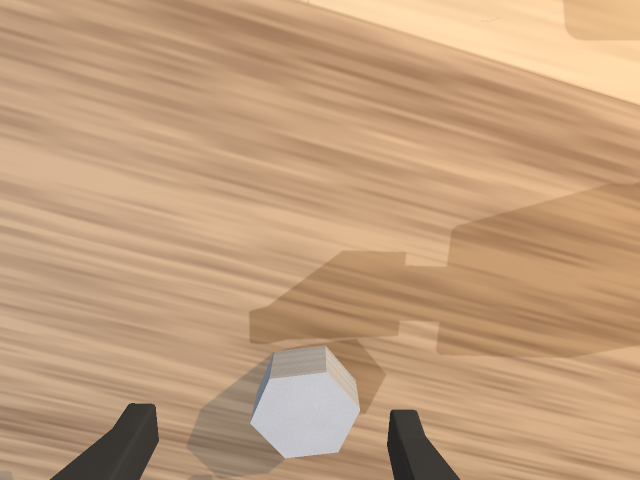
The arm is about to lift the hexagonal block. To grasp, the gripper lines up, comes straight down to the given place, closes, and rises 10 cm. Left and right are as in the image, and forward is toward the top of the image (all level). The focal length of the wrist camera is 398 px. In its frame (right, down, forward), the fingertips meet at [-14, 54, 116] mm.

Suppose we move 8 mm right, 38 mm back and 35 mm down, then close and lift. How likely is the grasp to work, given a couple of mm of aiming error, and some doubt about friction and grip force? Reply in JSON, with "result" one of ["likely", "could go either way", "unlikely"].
{"result": "could go either way"}

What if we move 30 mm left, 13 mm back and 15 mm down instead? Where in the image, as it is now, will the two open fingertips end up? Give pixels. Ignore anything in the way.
[91, 423] and [291, 427]
